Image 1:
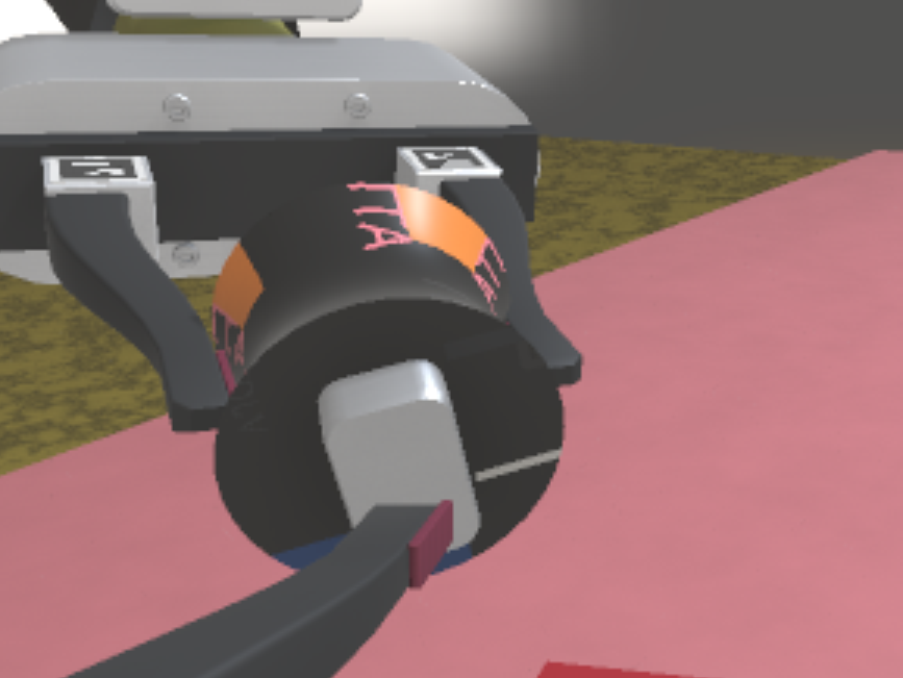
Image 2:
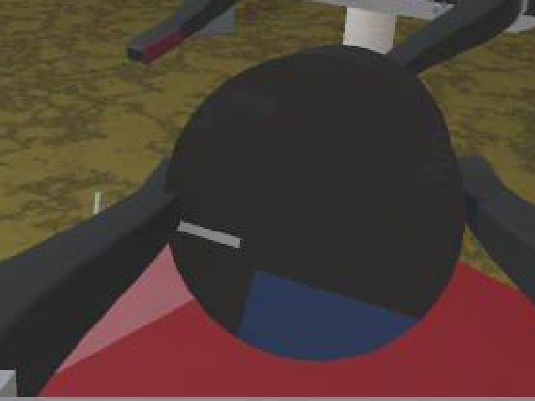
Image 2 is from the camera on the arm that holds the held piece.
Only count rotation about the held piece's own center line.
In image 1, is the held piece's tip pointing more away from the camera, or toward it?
toward
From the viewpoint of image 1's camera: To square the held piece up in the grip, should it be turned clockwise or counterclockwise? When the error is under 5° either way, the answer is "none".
clockwise
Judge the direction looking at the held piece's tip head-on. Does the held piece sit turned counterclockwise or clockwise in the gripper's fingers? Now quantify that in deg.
counterclockwise, 15°
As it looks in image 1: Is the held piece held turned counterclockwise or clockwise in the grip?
counterclockwise
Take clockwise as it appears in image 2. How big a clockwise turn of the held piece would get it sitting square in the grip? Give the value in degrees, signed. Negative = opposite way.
-15
